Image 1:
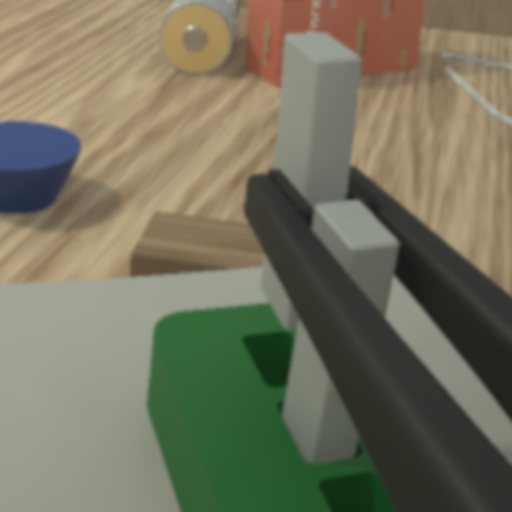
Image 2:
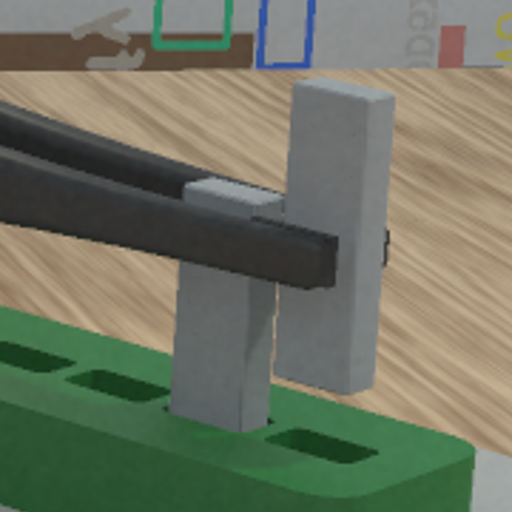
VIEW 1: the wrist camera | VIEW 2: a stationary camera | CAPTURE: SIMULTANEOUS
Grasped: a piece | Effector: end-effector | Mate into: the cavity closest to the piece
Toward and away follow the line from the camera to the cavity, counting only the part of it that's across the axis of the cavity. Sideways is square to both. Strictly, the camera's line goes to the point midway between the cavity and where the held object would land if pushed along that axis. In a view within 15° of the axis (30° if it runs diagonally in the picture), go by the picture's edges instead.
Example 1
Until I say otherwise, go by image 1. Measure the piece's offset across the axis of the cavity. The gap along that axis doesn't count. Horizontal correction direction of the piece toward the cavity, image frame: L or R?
L
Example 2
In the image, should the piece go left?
Yes
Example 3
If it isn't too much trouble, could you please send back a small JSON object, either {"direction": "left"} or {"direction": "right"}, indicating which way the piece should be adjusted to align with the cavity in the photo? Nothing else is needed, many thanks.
{"direction": "left"}
